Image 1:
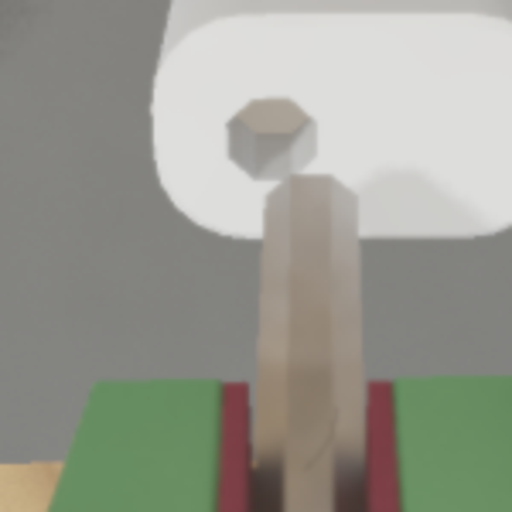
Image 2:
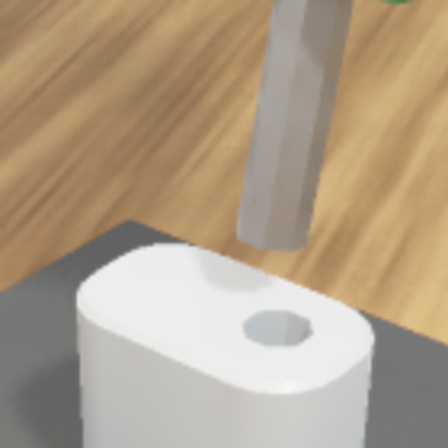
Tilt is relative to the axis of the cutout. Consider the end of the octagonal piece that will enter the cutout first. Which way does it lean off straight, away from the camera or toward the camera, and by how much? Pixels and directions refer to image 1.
Toward the camera, 12°

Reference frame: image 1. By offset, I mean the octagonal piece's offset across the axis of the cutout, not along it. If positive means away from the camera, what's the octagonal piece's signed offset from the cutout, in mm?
+2.5 mm

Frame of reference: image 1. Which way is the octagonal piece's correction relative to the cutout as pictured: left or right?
Left
